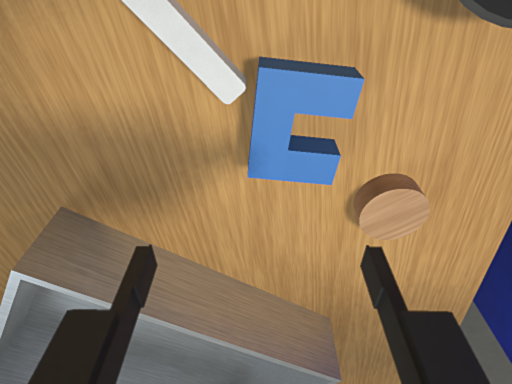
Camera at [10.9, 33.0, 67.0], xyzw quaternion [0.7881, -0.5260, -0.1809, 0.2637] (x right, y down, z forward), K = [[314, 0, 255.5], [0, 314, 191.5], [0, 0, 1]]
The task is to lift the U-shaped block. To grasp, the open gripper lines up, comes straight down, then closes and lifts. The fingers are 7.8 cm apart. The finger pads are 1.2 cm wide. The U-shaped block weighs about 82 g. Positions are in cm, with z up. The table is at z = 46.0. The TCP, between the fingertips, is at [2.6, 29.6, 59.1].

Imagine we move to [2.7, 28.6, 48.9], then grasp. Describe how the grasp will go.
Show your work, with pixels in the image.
Open fingertips: [212, 135] and [334, 135]
Their height above the table: 2.9 cm
Way in: clear.
Between the pads: nothing. They close 0.5 cm short of it.
Answer: The fingers miss it, and close on air.
